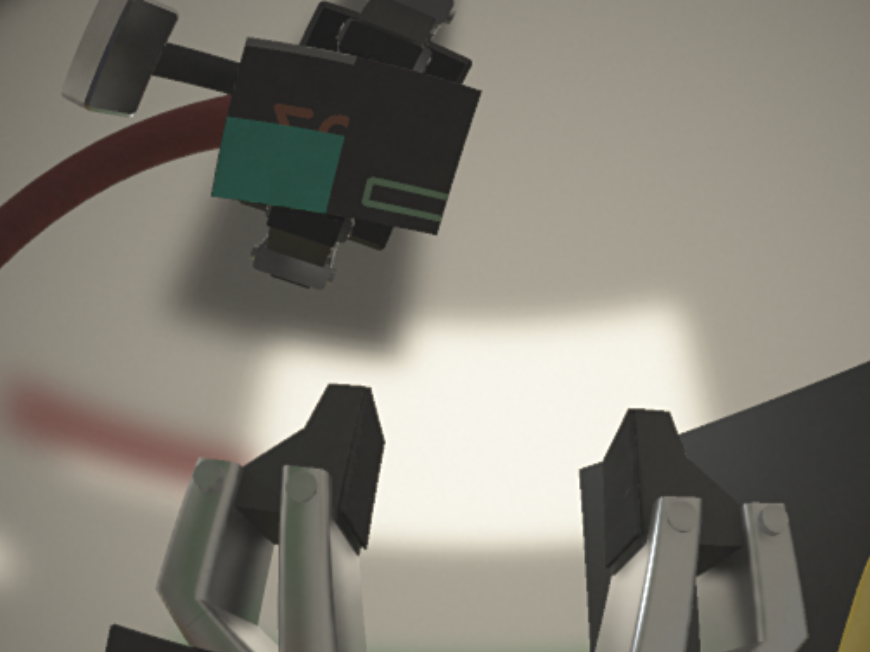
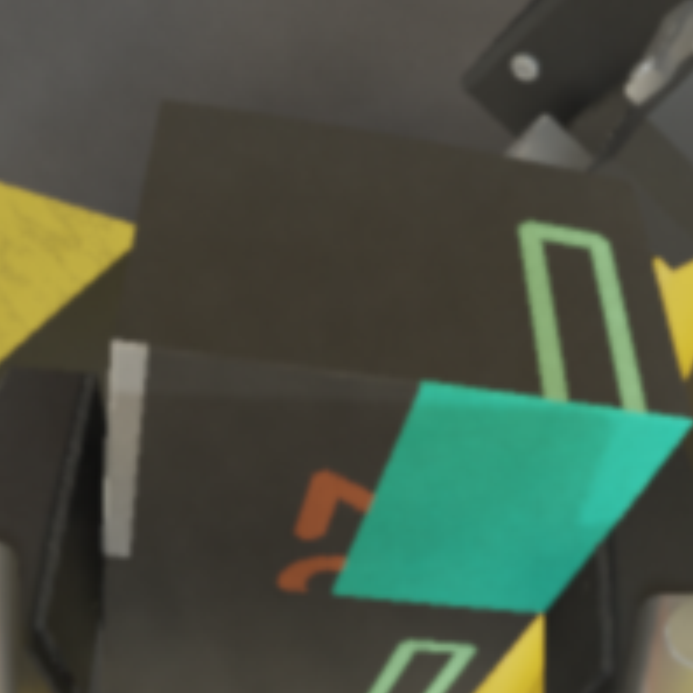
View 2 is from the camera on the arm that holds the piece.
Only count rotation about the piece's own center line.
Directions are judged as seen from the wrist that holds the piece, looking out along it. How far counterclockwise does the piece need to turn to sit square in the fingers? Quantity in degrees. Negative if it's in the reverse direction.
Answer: 8
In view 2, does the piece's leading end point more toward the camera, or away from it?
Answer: away
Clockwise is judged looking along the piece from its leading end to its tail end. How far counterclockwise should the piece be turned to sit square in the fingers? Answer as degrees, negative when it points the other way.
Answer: -8
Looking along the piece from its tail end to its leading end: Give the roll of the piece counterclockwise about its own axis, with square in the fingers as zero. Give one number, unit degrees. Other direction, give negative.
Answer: -8
